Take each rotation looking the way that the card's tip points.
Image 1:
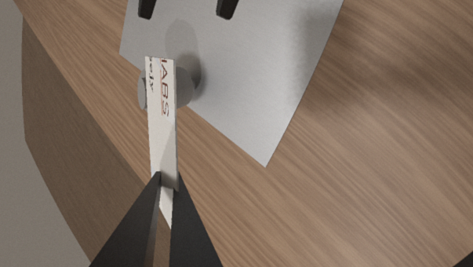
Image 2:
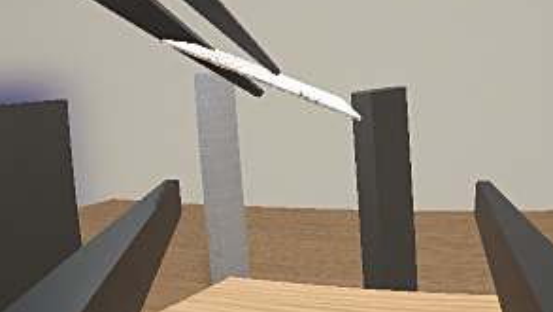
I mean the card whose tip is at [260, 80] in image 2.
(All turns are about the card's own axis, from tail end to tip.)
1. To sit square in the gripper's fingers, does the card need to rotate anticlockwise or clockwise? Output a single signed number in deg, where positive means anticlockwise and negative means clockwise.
18.3
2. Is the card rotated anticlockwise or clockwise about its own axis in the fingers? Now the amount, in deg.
18.3° clockwise
